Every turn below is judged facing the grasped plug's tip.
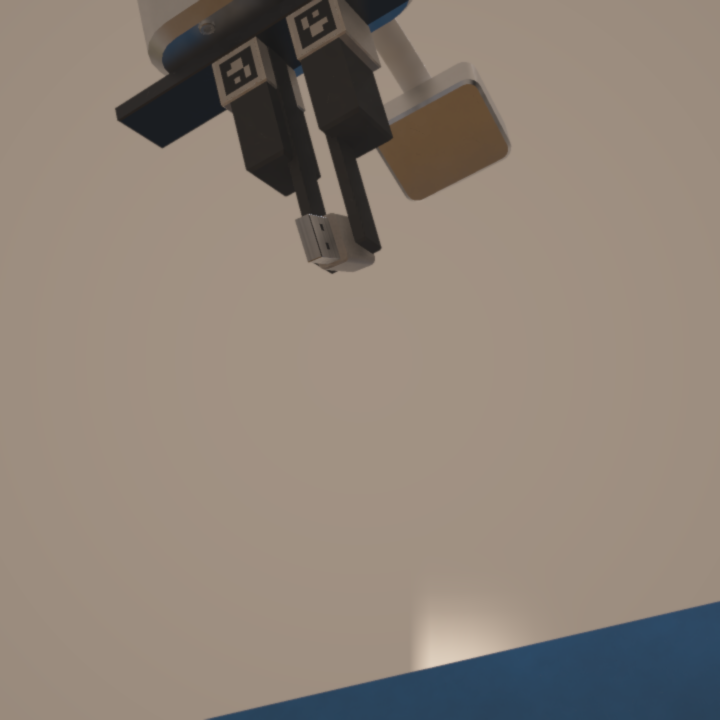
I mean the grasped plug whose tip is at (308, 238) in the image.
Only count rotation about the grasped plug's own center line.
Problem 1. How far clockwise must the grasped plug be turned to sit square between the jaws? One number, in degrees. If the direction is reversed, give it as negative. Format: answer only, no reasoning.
-5
